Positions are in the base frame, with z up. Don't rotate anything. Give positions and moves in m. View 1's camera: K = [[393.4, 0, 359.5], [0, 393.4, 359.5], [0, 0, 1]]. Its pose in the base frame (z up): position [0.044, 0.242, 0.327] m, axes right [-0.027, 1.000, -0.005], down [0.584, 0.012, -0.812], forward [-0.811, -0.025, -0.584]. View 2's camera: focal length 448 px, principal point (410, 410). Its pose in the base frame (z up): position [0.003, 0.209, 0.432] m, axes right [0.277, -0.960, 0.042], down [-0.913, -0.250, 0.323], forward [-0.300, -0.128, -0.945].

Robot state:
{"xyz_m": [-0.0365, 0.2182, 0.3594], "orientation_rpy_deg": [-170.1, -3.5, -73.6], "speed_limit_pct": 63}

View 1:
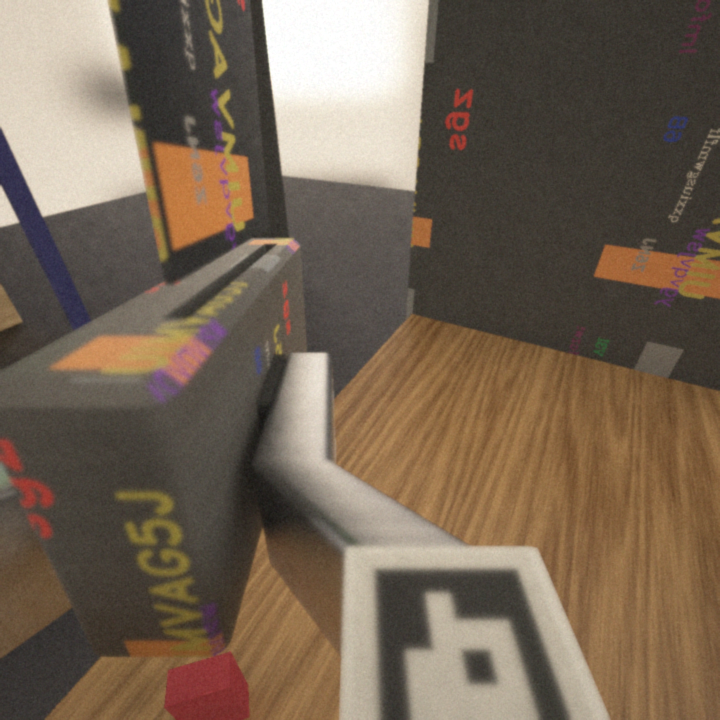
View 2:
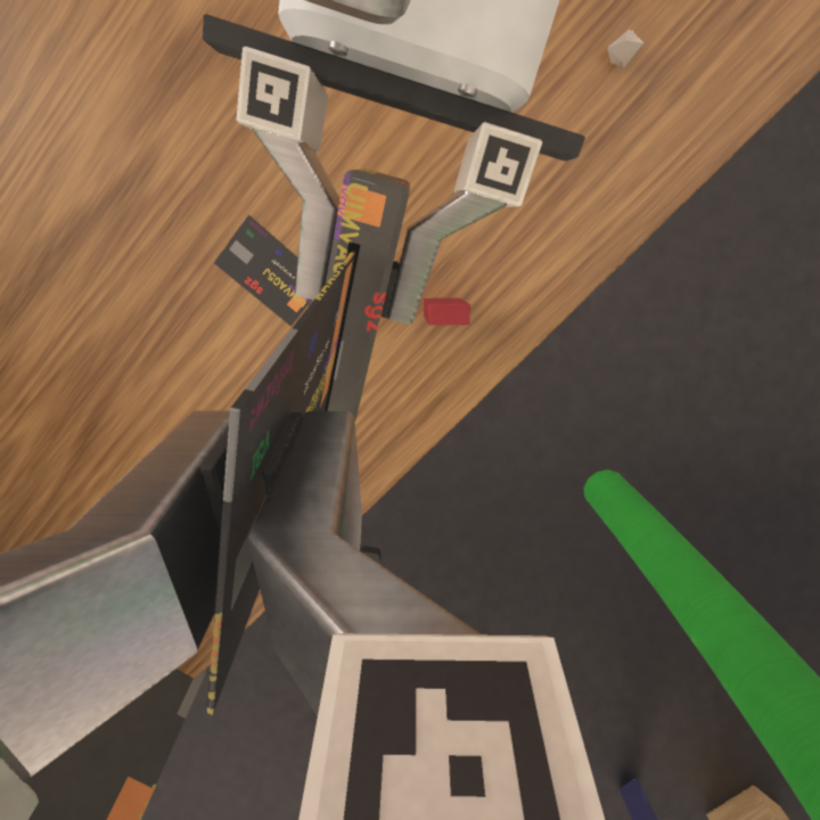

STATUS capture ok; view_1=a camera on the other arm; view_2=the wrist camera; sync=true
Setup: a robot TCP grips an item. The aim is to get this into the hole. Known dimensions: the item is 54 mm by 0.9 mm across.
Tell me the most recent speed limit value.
63%

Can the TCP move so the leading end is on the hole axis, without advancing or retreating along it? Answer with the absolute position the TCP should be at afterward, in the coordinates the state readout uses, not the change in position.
[-0.0363, 0.2187, 0.3594]
